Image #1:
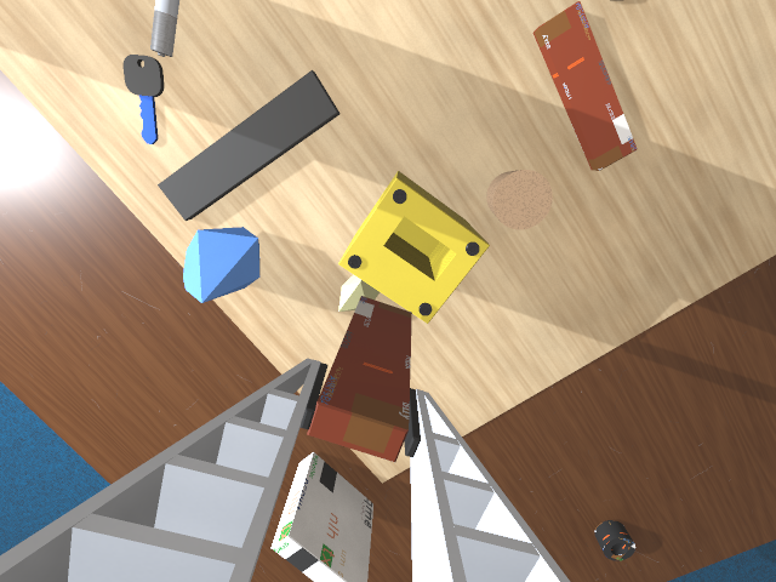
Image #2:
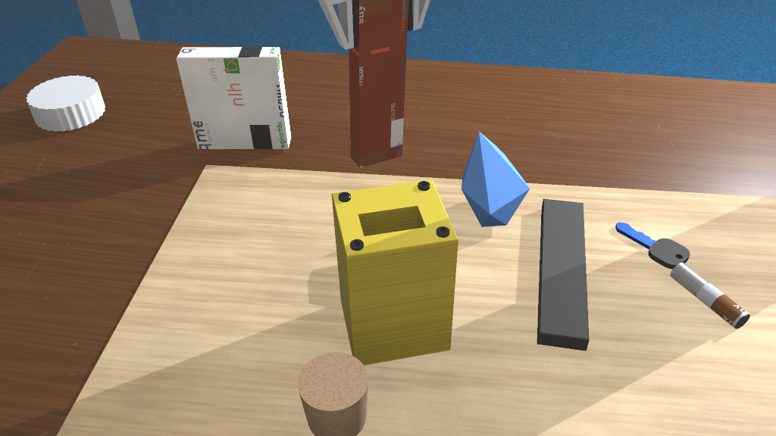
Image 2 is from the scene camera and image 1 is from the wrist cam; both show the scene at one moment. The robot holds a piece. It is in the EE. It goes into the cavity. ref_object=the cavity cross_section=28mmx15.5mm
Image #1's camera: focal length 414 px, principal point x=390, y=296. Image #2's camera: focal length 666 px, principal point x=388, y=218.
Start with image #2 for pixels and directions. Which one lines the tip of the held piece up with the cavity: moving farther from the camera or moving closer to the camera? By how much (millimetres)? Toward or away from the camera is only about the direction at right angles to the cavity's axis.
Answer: closer, 27.9 mm
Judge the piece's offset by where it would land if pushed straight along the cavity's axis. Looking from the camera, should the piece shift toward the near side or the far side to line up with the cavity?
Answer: Near side
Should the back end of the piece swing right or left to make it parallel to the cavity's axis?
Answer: left
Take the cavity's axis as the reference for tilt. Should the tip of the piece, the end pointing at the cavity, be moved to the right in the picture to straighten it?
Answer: Yes
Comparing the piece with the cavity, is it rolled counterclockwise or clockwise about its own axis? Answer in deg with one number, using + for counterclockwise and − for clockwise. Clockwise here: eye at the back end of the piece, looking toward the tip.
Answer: 17
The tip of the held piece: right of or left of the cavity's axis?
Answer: left
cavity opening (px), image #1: x=420, y=249
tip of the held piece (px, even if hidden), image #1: x=383, y=313
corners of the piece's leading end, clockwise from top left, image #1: x=362, y=296, x=410, y=312, x=403, y=330, x=356, y=315
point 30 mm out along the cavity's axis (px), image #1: x=423, y=267
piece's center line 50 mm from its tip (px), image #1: x=370, y=370
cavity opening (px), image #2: x=391, y=220
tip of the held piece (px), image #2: x=376, y=157
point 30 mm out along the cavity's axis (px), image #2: x=390, y=166
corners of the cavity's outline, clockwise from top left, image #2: x=358, y=214, x=417, y=205, x=425, y=227, x=364, y=236
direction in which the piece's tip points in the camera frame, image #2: [-0.02, 0.77, 0.64]
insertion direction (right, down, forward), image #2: [0.01, 0.76, 0.65]
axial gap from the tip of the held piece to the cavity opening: 15.3 mm
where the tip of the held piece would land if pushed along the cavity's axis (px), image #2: x=377, y=183
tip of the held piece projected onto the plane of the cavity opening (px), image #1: x=384, y=301
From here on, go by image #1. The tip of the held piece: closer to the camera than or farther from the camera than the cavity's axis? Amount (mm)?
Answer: farther, 23.9 mm
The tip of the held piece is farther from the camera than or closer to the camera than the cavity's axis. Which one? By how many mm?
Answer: farther, 23.9 mm
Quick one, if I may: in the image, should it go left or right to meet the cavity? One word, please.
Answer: right
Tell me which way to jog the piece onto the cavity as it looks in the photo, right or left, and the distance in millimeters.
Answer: Right, 15.7 millimeters
